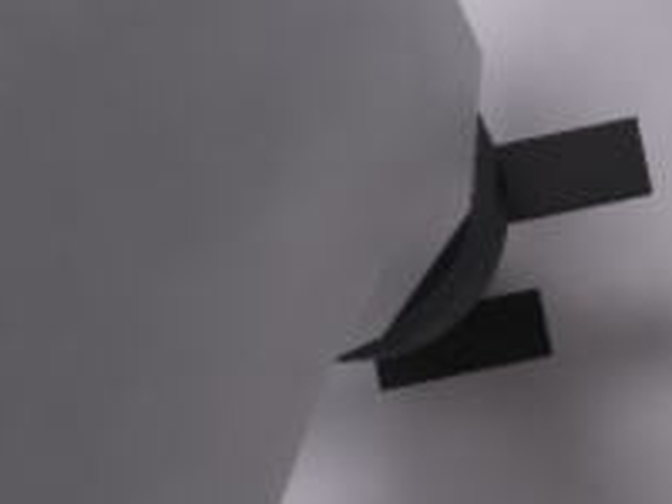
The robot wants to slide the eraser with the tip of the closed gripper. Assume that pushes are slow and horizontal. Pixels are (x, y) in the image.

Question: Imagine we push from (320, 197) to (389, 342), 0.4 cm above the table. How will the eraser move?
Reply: It slides, and turns counterclockwise by about 25° (seen from above).
